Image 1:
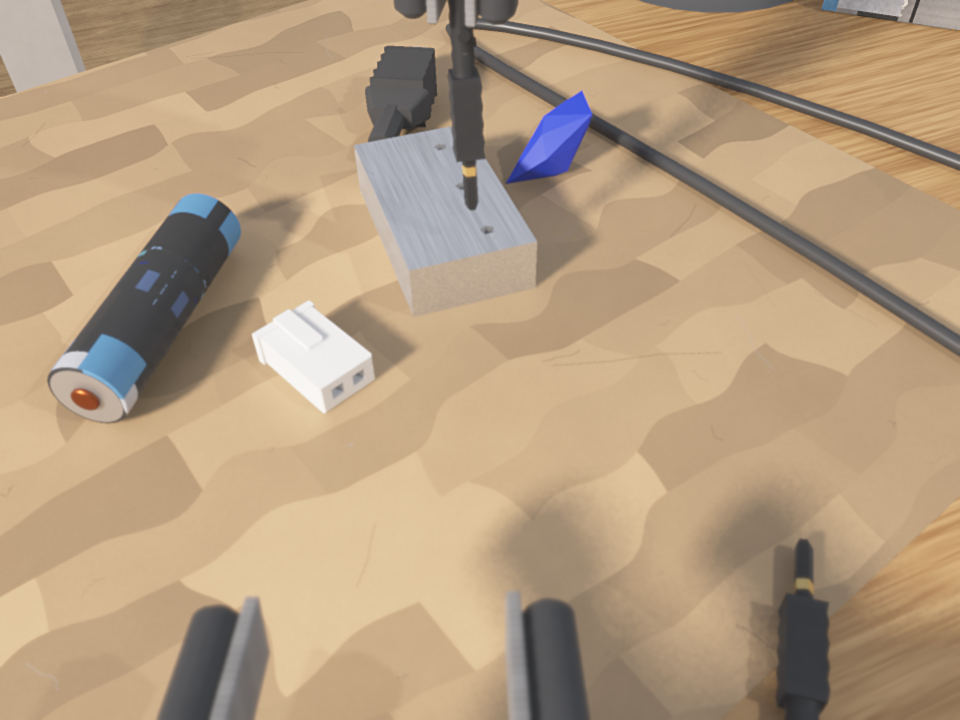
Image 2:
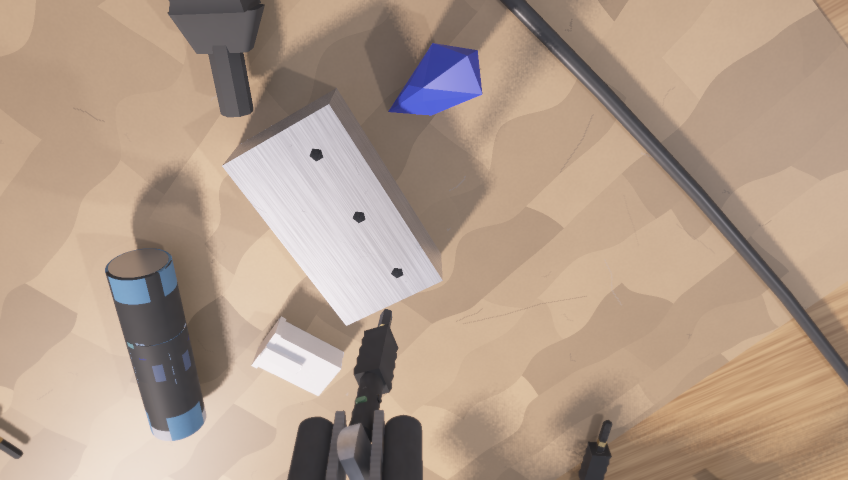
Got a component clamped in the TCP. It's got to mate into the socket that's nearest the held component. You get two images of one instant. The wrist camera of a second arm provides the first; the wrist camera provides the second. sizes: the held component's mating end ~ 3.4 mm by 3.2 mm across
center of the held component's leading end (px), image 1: [472, 208]
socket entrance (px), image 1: [487, 229]
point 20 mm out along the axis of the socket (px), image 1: [486, 162]
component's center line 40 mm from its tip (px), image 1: [462, 40]
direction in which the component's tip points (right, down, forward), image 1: [0.05, 0.78, 0.63]
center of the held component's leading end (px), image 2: [387, 312]
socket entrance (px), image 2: [397, 272]
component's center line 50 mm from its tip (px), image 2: [360, 434]
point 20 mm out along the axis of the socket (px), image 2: [394, 314]
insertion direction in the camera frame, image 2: [-0.01, -0.50, 0.87]
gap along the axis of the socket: 10.7 mm
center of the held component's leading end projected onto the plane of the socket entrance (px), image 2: [389, 290]
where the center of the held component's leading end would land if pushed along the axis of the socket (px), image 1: [473, 243]

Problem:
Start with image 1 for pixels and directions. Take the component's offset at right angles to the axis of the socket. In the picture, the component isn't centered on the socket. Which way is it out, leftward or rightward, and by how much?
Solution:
Leftward, 3.7 mm

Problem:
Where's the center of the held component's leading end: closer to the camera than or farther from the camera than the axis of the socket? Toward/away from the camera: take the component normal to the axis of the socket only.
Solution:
closer

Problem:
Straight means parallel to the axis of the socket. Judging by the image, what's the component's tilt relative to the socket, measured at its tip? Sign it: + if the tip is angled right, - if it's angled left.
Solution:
2°

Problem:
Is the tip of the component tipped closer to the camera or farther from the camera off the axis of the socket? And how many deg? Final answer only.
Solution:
closer, 7°

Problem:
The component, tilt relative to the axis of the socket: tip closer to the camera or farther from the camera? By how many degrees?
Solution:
closer, 7°

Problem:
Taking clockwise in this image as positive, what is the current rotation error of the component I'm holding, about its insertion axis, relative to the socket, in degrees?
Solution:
+10°

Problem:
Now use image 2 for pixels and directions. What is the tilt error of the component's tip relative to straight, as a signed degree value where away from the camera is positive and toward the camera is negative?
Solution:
+6°

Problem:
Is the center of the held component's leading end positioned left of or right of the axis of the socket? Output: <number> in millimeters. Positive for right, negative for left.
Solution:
-2.0

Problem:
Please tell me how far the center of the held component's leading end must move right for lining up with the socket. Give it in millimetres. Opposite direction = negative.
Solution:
2.0

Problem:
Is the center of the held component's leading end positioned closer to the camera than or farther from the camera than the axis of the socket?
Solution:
farther

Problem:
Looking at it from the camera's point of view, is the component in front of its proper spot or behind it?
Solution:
behind
